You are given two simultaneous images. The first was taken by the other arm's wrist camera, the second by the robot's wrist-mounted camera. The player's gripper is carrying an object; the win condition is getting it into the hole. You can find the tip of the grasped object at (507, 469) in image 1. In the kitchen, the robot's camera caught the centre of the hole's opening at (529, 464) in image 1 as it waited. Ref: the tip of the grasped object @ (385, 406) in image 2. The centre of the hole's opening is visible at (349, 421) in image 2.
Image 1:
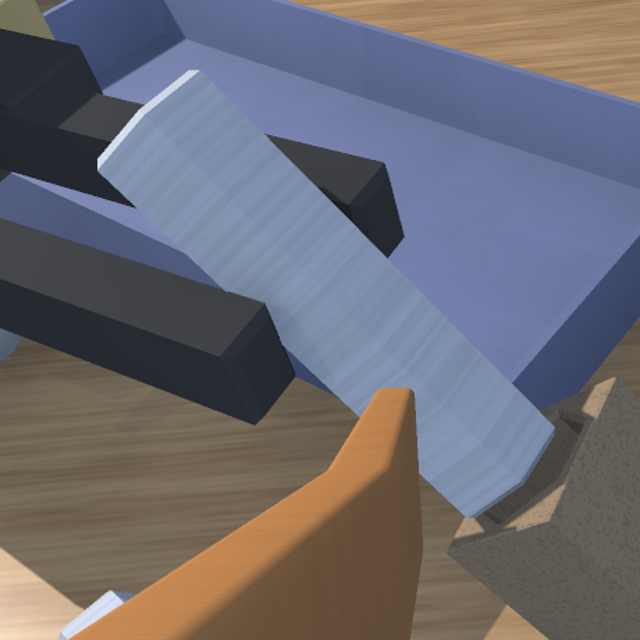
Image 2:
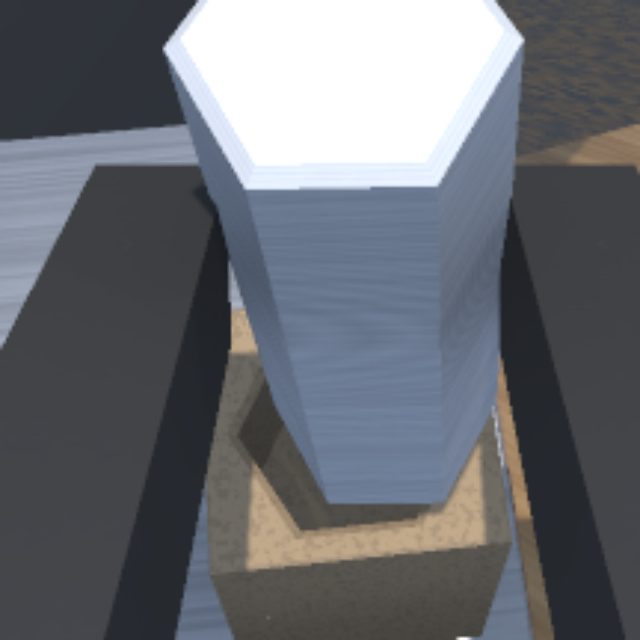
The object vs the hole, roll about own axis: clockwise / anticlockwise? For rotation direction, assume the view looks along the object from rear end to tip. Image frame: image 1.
Clockwise
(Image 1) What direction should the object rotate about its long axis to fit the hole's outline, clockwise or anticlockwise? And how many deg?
Anticlockwise, 6°
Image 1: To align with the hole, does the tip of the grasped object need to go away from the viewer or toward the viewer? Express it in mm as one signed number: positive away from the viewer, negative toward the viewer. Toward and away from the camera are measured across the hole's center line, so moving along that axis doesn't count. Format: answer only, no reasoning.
+3
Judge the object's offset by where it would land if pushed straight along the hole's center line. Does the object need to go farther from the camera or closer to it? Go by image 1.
Farther from the camera, by 3 mm.
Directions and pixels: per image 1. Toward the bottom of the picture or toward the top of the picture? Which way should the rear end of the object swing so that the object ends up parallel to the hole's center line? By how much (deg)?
Down, 2°
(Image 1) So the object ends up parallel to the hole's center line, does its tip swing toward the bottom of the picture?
No
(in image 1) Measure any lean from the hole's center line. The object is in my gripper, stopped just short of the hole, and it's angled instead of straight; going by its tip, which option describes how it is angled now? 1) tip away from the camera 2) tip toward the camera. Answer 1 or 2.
2
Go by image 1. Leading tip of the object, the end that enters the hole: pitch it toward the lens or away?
Away
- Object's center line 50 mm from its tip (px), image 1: (299, 266)
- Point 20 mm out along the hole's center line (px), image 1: (450, 392)
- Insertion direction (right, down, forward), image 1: [0.70, 0.65, 0.29]
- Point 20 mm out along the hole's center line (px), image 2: (347, 362)
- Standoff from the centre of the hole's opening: 3 mm
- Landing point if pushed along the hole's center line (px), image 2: (385, 416)
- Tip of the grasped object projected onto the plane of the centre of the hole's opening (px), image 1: (521, 481)
